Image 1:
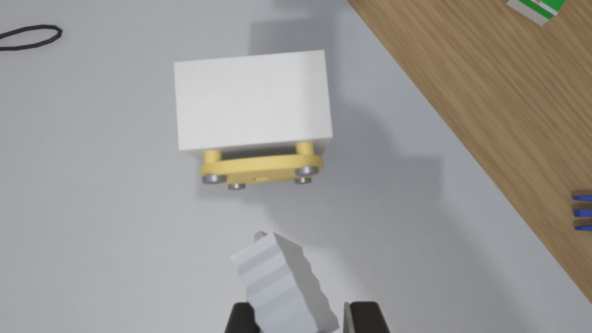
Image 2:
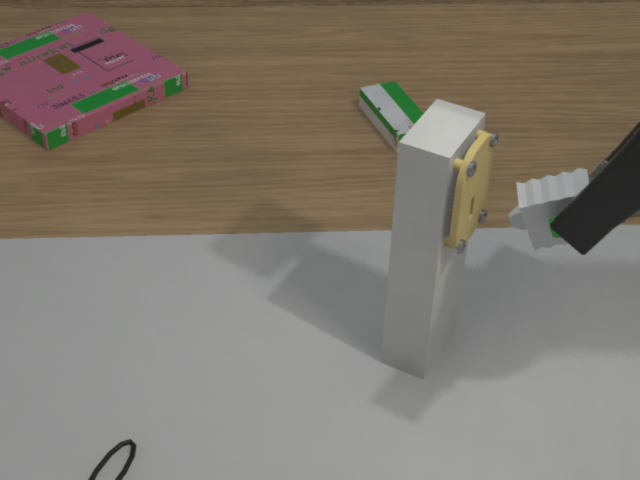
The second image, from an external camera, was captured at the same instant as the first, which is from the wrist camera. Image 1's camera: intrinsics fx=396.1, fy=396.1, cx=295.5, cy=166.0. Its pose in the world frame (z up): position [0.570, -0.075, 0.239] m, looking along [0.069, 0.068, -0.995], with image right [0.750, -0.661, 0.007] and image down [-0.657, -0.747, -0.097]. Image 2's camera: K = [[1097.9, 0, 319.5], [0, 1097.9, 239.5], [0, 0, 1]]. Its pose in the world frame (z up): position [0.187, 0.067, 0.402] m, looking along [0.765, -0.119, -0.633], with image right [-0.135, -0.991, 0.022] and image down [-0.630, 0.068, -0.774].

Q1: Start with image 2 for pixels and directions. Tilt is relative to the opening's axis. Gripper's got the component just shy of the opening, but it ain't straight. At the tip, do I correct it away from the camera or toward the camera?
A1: Away
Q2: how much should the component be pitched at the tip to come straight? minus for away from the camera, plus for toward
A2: -3.2°
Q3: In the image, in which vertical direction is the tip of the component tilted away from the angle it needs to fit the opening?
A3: Down
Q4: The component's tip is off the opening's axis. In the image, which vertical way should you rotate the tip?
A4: Up
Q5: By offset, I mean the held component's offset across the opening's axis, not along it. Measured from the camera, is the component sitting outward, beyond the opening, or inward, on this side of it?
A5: Inward
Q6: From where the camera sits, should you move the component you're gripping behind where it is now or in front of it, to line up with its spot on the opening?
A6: Behind
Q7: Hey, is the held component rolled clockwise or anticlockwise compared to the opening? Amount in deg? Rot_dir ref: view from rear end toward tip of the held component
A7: Anticlockwise, 13.9°
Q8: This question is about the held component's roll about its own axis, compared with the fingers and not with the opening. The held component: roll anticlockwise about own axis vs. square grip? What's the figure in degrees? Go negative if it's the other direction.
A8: +20.2
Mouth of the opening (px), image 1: (260, 179)
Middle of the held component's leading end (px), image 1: (261, 234)
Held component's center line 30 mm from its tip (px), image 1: (299, 317)
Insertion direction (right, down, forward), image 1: [-0.09, -0.99, 0.10]
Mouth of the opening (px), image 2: (472, 207)
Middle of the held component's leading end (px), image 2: (510, 220)
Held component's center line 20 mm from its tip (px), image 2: (555, 210)
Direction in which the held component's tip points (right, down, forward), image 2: [-0.93, 0.21, 0.30]
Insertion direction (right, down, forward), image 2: [-0.88, -0.32, 0.36]
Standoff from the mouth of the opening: 18.9 mm
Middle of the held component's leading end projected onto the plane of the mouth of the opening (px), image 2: (471, 207)
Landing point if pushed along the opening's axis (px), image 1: (257, 179)
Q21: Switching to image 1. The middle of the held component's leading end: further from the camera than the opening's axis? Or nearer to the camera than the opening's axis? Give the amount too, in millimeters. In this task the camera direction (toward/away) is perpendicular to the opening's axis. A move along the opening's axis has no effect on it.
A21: Nearer, 0.7 mm
